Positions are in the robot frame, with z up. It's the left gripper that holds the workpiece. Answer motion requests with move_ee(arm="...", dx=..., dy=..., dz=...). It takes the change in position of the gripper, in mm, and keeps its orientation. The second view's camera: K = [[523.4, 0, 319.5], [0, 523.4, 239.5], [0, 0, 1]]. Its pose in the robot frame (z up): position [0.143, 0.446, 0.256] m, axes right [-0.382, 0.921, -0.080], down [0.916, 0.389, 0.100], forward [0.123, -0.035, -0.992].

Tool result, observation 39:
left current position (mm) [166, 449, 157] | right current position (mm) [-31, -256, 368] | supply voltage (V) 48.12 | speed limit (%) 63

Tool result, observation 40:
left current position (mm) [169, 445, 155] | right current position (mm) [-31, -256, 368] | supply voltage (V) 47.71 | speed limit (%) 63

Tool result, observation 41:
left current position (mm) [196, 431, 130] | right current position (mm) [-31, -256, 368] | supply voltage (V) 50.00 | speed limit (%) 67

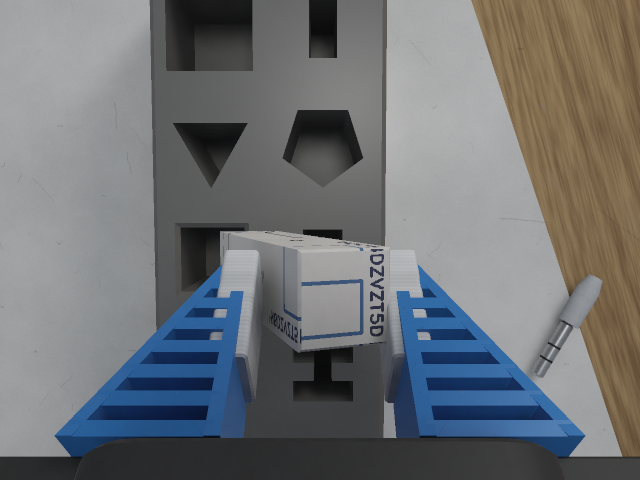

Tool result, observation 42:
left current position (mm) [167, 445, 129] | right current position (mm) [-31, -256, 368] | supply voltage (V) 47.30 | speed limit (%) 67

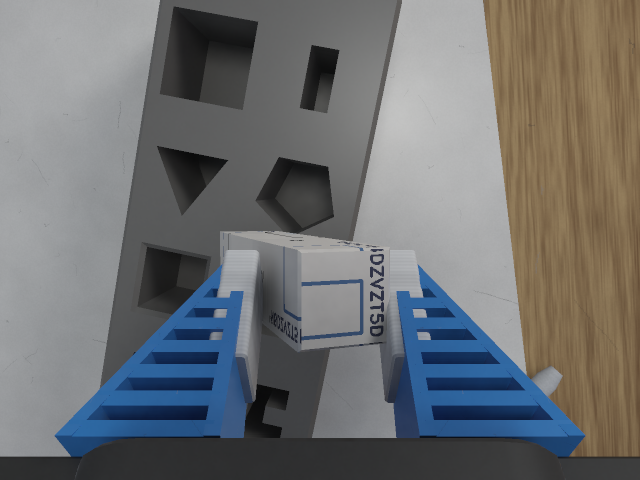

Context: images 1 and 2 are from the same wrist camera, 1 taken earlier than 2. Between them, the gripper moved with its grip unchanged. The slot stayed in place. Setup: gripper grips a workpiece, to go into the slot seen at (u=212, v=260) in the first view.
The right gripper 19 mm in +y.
move_ee(arm="right", dx=0, dy=19, dz=0)
